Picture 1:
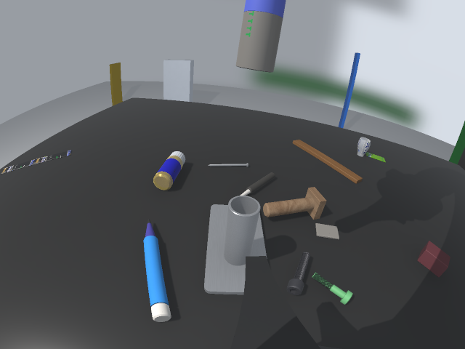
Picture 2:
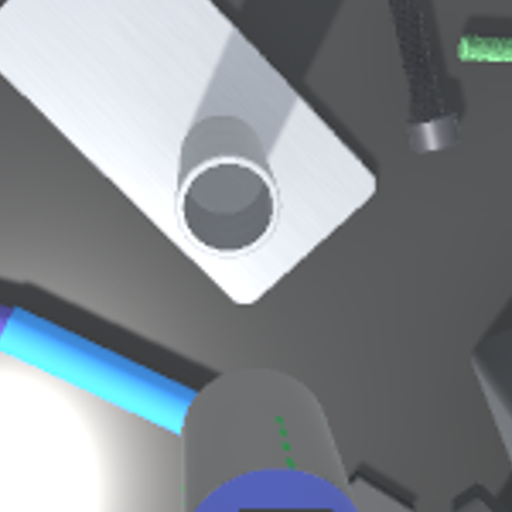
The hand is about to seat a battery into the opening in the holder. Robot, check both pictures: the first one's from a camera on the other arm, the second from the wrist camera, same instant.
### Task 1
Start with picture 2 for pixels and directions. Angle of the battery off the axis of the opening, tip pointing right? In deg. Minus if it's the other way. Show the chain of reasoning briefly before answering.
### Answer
Tip at (253,435)
10 mm back along its center line: (260,472)
If it were straight, that would be at (258,476)
The difference has a component of 2.3 px right
At about 8.7 px/mm, that's 2.3 / 8.7 = 0.3 mm
Its back end leans asin(0.3 / 10) = 2° that way, so its tip points left
So: -2
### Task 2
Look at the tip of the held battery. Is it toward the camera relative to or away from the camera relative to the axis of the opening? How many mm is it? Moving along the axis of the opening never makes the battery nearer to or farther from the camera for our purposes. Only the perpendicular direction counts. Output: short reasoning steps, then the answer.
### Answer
Picture 2: tip at (253,435), opening at (228,207)
Picture 1: tip at (254,69), opening at (244,205)
Let g be the gap along the axis, d the offset away from picture 2's camera, and s the offset to the right in picture 2
s ≈ -0.3 mm
In picture 2 it looks 28.6 mm out along the axis: 0.24 g + 0.97 d = 28.6
In picture 1 it looks 63.9 mm out along the axis: 0.78 g - 0.55 d - 0.3 s = 63.9
Solving: g = 87.4 mm, d = 7.9 mm
So: Away, 7.9 mm
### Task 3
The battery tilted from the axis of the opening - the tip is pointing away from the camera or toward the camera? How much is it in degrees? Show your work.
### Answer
Tip at (253,435)
10 mm back along its center line: (260,472)
If it were straight, that would be at (258,476)
The difference has a component of 3.5 px toward the camera
At about 7.72 px/mm, that's 3.5 / 7.72 = 0.5 mm
Its back end leans asin(0.5 / 10) = 3° that way, so its tip points away from the camera
So: Away, 3°
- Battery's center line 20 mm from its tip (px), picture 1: (261,29)
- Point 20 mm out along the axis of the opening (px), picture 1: (248,180)
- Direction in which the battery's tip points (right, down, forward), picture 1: [-0.14, 0.84, 0.53]
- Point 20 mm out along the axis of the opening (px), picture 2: (231,233)
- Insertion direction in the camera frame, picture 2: [0.00, -0.31, 0.95]
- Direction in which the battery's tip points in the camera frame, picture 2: [-0.02, -0.26, 0.96]
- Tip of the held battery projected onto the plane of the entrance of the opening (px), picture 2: (231,242)
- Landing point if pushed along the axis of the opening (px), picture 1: (237,210)
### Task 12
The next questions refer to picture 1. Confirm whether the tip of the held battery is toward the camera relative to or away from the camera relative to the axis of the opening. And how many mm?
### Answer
Toward, 6.5 mm
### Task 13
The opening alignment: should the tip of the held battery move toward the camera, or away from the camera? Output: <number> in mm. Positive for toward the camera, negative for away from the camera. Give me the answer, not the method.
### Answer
-6.5
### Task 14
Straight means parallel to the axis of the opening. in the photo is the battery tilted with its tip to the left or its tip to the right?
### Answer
left
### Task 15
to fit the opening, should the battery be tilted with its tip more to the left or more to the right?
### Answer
right
